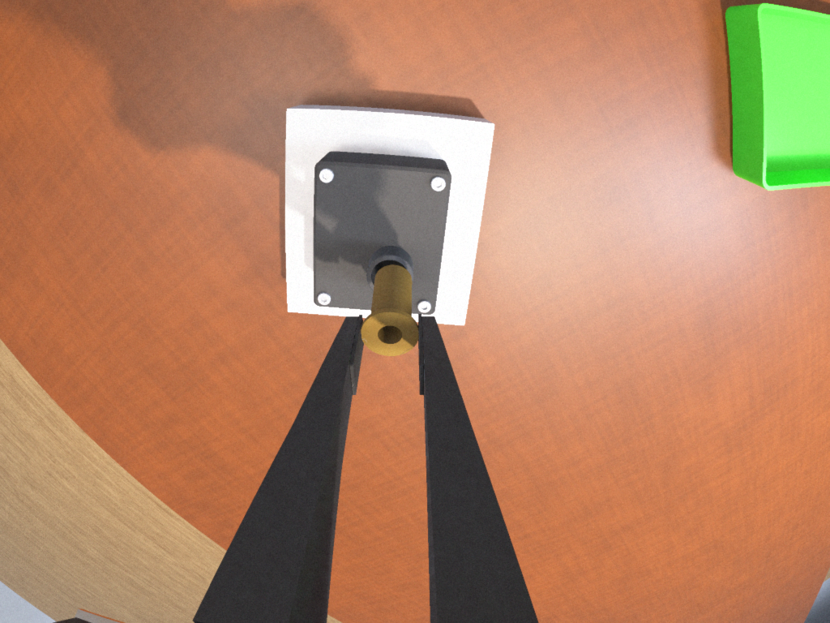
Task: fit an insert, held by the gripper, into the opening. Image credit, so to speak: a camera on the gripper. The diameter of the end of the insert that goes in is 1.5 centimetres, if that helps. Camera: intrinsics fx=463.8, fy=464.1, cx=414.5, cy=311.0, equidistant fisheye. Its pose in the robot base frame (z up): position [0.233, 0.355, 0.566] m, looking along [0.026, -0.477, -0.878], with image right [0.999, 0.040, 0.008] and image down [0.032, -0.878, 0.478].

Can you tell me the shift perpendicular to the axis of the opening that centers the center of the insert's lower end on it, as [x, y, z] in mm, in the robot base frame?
[-1.6, -1.3, 0.0]
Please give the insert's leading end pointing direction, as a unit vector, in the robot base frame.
[0.00, 0.17, -0.99]
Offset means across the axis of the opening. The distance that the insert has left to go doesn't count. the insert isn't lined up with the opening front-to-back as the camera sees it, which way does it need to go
back, away from the camera
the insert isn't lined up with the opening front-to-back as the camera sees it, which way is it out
forward, toward the camera
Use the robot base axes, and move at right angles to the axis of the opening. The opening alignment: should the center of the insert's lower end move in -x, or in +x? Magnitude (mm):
2 mm -x
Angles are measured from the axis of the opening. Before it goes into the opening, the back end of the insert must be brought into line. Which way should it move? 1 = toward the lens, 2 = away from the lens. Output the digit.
1
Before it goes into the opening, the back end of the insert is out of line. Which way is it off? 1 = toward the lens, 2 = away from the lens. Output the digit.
2
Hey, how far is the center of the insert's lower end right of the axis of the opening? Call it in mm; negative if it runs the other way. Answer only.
2
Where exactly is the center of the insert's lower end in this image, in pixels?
[393, 280]
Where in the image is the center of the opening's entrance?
[389, 277]
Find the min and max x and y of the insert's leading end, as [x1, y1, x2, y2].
[374, 265, 411, 295]
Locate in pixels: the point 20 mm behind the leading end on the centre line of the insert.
[391, 311]
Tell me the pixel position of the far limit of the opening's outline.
[388, 293]
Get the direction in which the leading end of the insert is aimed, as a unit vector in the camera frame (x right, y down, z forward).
[0.00, -0.62, 0.78]
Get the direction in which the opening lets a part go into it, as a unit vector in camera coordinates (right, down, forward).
[-0.01, -0.48, 0.88]
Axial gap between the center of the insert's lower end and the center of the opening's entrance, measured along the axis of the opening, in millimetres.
6 mm
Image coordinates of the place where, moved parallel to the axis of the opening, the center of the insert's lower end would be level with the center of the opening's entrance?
[393, 274]
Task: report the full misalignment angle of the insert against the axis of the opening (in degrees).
10
